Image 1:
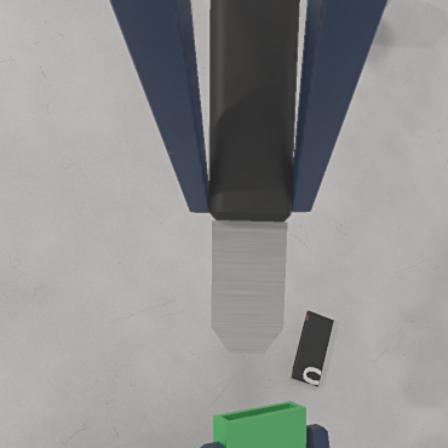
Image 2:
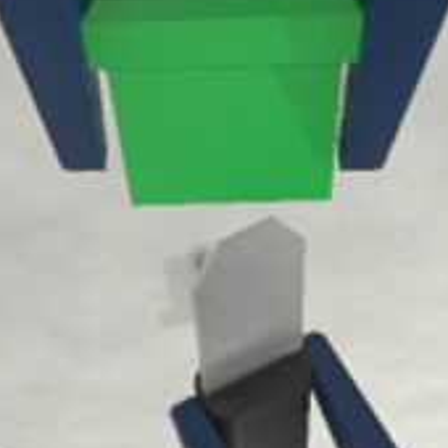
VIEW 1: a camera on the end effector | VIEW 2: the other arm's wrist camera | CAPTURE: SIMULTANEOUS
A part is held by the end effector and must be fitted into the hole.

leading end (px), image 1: (246, 352)
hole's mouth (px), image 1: (260, 411)
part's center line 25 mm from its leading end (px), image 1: (248, 272)
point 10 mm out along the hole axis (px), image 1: (260, 379)
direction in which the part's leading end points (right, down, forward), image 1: [-0.03, 0.98, 0.19]
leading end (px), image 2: (246, 230)
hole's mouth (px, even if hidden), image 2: (231, 180)
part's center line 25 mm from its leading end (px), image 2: (250, 322)
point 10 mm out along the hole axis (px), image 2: (233, 224)
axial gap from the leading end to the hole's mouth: 18 mm
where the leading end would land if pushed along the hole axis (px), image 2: (244, 154)
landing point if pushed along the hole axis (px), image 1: (247, 408)

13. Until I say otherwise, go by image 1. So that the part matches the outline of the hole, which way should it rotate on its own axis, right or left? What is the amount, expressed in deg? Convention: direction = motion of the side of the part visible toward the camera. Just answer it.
30° right

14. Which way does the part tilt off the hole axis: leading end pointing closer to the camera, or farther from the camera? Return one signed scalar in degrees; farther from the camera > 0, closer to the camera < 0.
4

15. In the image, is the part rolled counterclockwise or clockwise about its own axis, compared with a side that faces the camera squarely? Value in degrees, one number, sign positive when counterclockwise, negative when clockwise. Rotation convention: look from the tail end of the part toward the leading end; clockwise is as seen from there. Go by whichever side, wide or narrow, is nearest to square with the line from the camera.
1

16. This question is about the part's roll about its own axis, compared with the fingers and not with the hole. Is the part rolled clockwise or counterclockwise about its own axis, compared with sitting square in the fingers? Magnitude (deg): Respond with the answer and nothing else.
1° counterclockwise

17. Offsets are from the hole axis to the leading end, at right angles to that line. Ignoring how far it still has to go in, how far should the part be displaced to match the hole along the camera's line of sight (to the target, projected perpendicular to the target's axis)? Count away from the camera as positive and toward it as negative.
-3 mm

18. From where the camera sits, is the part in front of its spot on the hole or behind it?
behind

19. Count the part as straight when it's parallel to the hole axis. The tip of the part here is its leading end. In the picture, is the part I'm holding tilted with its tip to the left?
Yes

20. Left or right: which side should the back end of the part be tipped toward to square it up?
Left

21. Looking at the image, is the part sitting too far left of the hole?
Yes

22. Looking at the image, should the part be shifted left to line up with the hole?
No

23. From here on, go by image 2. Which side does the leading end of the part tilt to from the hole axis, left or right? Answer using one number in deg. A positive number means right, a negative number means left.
0
